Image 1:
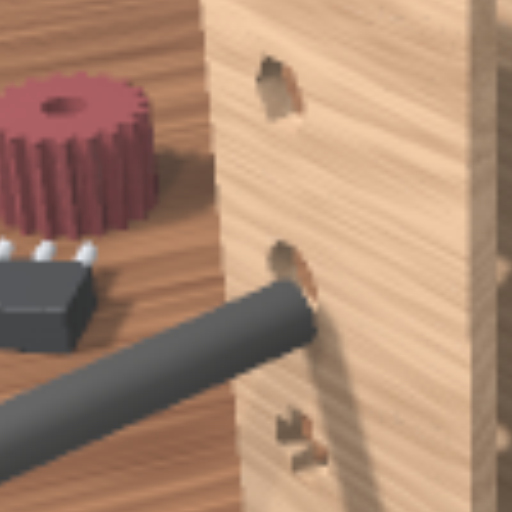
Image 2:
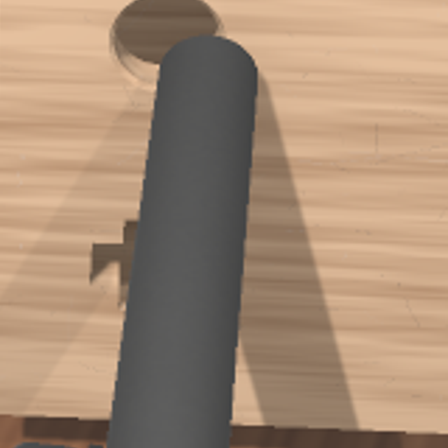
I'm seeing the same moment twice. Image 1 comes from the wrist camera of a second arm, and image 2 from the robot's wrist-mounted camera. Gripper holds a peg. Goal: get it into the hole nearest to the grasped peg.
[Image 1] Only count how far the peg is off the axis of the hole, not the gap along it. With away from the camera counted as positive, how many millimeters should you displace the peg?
2 mm
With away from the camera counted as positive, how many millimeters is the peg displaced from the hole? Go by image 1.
-2 mm
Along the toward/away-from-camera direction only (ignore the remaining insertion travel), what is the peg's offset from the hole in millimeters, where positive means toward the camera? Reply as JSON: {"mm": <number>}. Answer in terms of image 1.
{"mm": 2}
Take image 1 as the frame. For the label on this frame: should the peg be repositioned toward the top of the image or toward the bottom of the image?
Top
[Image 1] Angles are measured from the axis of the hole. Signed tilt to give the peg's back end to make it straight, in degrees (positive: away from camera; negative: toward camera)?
-7°
